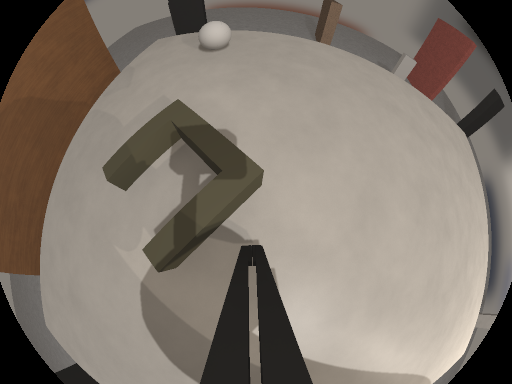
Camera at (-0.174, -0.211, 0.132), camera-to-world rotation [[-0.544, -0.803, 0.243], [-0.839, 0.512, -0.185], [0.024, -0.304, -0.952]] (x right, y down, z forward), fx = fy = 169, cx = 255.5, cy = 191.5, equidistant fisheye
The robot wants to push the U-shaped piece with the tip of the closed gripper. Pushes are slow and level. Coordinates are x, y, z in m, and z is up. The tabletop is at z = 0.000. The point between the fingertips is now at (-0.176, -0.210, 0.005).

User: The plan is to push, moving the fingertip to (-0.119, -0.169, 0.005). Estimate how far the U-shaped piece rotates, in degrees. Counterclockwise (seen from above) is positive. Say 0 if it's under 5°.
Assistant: -22
